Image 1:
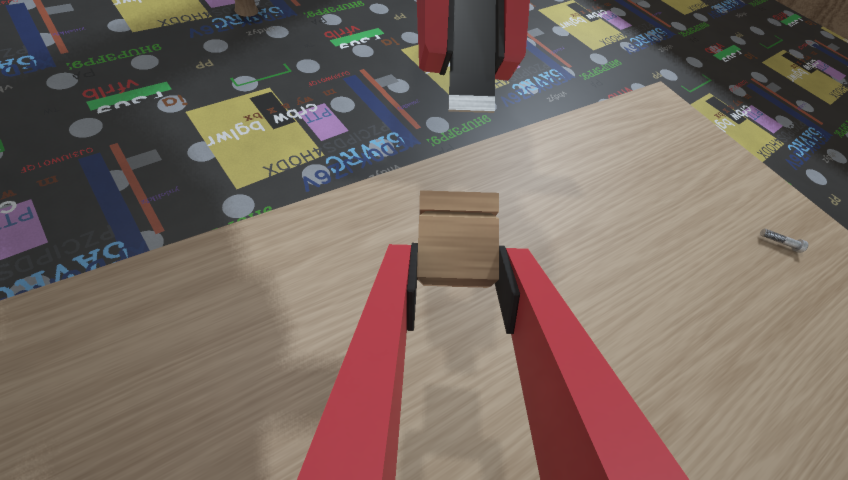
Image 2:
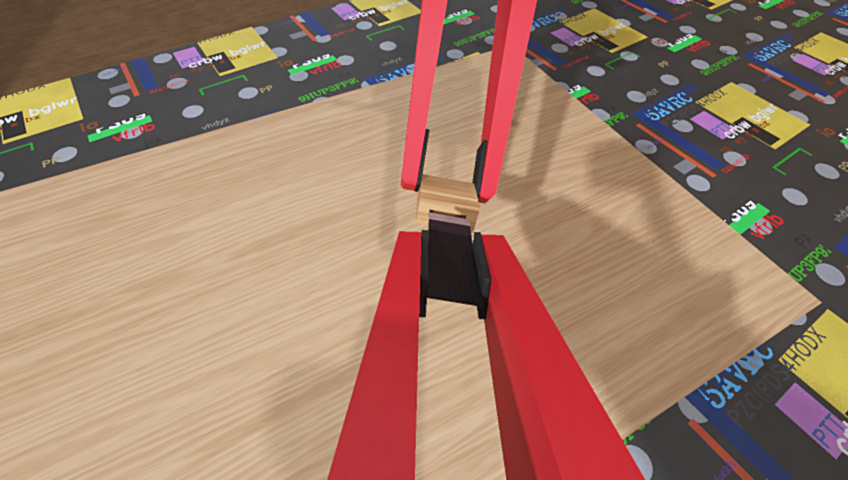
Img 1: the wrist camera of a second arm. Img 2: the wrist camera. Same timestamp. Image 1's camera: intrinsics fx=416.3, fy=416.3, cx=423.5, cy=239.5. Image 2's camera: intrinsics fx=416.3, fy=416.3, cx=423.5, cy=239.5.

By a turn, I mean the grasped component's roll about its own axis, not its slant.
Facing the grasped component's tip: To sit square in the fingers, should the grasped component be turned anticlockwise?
no
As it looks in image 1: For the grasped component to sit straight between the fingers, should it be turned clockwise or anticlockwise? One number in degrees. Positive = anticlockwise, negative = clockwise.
-8
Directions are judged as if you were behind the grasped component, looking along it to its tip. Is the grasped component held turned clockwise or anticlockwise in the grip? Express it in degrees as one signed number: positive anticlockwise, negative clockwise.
-8
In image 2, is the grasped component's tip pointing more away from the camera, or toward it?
away
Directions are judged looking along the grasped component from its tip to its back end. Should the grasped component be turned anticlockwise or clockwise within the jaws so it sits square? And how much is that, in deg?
clockwise, 8 deg
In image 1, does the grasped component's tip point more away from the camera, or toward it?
toward
